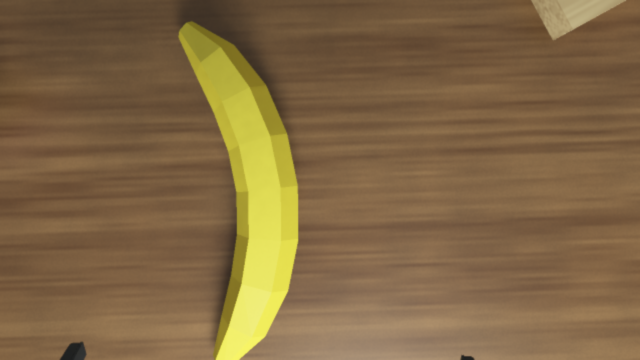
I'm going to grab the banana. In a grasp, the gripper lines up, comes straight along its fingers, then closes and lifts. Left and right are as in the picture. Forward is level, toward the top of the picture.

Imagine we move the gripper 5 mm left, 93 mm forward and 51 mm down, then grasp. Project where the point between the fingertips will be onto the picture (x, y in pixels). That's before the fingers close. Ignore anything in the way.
(270, 71)

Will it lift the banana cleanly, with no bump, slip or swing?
No.

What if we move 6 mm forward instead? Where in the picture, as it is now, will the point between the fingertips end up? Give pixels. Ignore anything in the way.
(273, 334)
